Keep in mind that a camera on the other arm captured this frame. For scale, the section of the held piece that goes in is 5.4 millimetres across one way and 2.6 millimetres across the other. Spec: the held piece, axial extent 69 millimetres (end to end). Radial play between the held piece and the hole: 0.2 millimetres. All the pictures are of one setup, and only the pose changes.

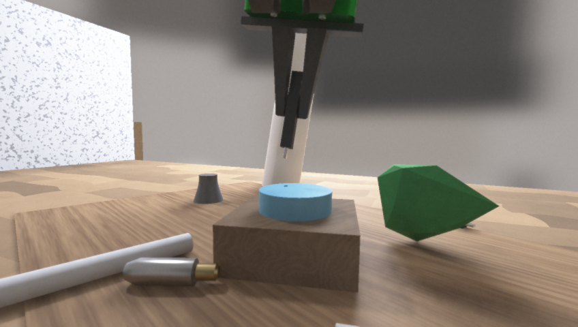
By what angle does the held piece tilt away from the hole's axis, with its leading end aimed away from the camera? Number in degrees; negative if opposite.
-8

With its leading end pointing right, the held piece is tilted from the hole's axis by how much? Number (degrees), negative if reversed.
-8

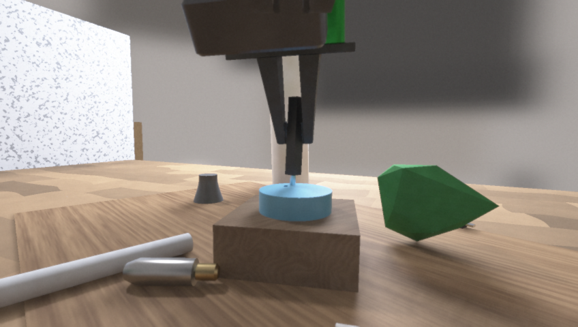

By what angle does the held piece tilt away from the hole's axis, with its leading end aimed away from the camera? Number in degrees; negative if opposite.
-1

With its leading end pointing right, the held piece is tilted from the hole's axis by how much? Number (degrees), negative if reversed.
-2
